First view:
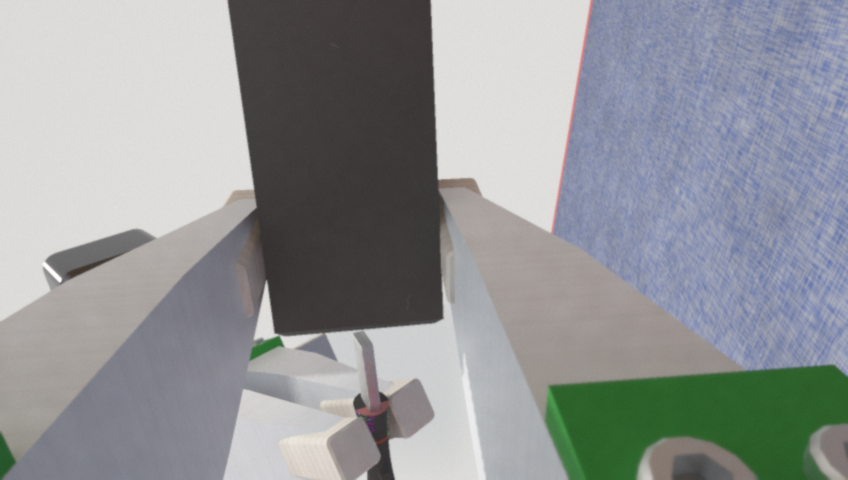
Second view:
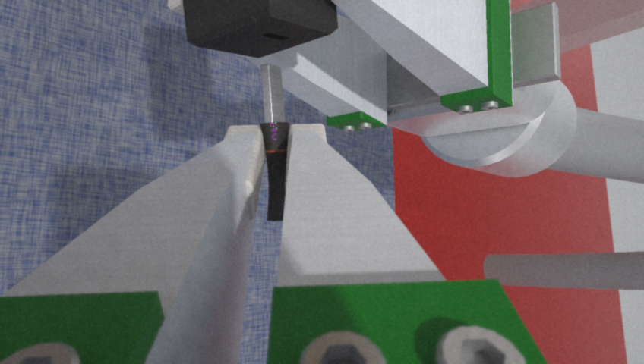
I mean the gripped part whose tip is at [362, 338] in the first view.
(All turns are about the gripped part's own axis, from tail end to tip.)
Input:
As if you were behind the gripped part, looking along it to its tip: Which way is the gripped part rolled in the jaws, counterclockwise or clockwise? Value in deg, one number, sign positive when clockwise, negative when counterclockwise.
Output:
-24
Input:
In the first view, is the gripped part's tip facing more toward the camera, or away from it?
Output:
toward
